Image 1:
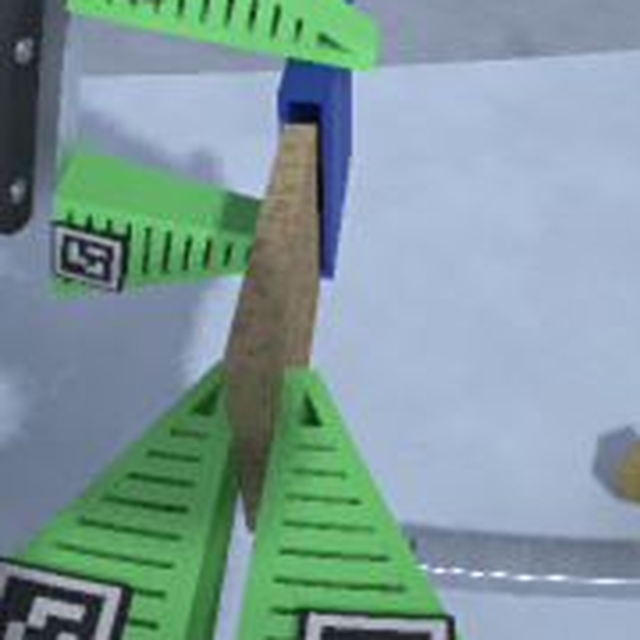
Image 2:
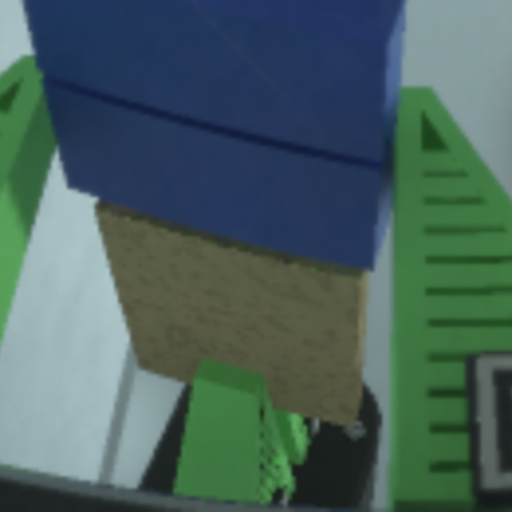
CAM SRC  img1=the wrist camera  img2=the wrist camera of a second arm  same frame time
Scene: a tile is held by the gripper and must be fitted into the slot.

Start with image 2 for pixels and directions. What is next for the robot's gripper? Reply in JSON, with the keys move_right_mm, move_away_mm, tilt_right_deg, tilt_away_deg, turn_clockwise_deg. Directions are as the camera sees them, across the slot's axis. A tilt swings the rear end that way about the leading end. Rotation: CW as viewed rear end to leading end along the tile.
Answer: {"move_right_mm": 0.0, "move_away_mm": 0.0, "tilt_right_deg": 0, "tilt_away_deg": 0, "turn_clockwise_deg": 0}

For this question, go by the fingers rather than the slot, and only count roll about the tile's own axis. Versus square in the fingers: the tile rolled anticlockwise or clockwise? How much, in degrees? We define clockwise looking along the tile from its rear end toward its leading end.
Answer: 0 degrees
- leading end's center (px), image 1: (302, 214)
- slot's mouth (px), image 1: (306, 193)
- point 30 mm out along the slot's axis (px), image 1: (285, 302)
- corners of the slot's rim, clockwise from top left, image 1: (287, 101), (321, 103), (324, 273), (294, 271)
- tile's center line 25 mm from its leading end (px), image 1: (284, 308)
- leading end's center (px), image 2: (228, 232)
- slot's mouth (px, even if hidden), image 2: (225, 207)
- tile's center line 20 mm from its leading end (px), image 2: (236, 297)
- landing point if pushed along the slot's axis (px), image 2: (225, 207)
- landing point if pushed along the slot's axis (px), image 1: (306, 193)
